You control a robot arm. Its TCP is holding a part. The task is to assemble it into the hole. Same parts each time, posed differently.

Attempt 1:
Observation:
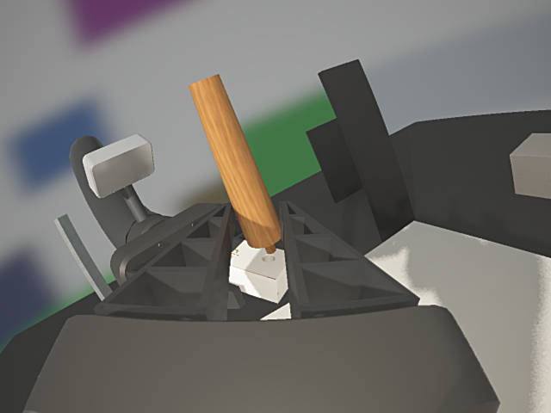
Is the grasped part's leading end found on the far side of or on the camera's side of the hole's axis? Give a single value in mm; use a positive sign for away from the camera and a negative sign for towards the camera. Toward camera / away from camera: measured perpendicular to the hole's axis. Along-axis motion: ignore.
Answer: 1.3
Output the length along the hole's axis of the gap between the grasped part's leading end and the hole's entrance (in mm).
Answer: 3.7 mm

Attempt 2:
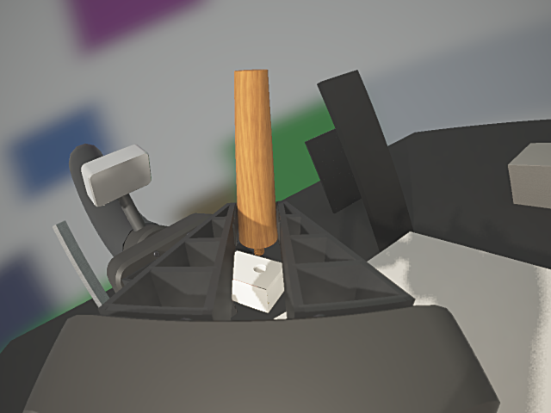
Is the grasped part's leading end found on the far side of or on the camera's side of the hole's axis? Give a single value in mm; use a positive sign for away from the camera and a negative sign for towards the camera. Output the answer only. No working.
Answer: 2.0
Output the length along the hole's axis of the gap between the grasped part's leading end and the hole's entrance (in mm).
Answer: 10.1 mm

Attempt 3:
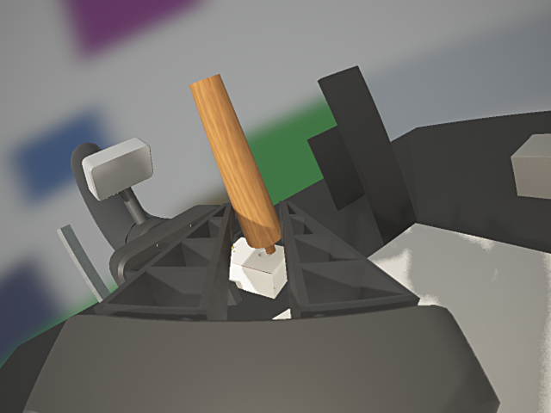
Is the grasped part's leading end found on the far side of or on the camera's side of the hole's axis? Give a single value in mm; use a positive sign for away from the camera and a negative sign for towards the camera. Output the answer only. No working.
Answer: 0.3
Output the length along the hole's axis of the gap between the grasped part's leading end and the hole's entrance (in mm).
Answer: 0.8 mm

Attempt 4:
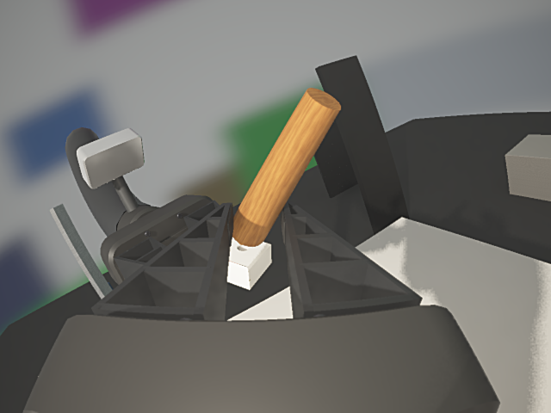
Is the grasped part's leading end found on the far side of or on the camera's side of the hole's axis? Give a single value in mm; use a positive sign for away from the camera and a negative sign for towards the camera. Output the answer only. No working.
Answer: -3.7
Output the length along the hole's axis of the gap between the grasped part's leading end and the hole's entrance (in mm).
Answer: 7.1 mm

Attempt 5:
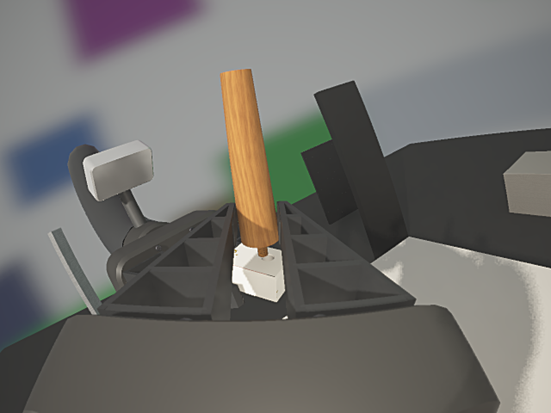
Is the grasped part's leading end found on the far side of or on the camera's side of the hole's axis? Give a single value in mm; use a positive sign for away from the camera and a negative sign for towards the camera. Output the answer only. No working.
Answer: -1.3
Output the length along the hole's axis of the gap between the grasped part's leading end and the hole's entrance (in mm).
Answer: 2.8 mm
